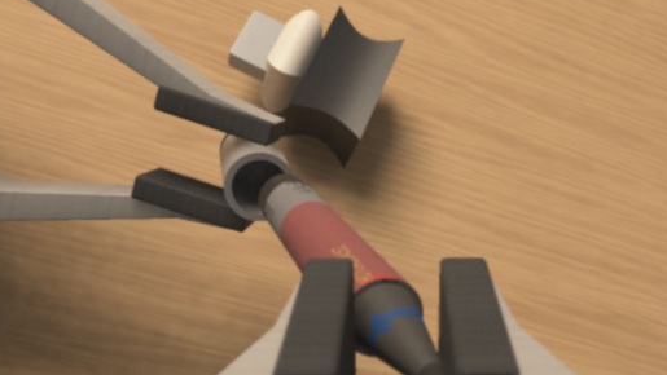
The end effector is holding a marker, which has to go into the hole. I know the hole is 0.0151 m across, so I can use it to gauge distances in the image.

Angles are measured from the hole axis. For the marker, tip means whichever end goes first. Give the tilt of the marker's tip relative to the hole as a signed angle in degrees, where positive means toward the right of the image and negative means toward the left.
-5°

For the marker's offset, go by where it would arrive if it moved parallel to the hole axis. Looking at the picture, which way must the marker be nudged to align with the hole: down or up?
Up

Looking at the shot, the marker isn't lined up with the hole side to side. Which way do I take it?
Left

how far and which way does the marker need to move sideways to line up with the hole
5.1 mm left

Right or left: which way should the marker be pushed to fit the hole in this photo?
It should be pushed to the left.
